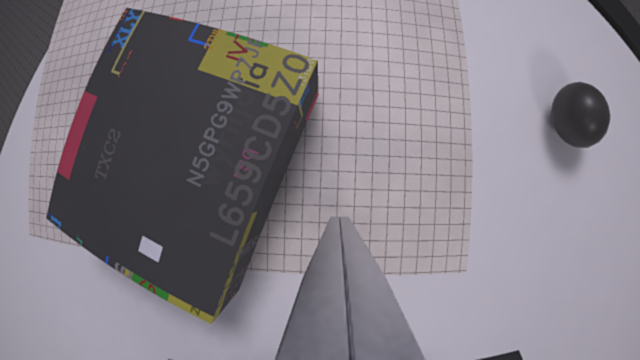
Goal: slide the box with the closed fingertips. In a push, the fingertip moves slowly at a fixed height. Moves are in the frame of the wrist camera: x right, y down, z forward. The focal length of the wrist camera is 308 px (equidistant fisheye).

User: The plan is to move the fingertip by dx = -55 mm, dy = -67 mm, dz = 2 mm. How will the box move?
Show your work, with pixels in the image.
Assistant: The push goes from [339, 221] to [244, 105].
In the image, it goes mostly up.
The center of mass is at [173, 153]. Projected to the push's height, it's at [184, 155].
The push's line passes right of the center of mass.
Pushing up, right of the center of mass, turns it counterclockwise.
Answer: It slides, and turns counterclockwise by about 15° (seen from above).

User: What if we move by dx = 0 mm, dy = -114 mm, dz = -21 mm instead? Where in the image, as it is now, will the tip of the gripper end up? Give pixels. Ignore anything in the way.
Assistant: [339, 11]

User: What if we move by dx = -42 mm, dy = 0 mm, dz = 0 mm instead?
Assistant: [263, 221]
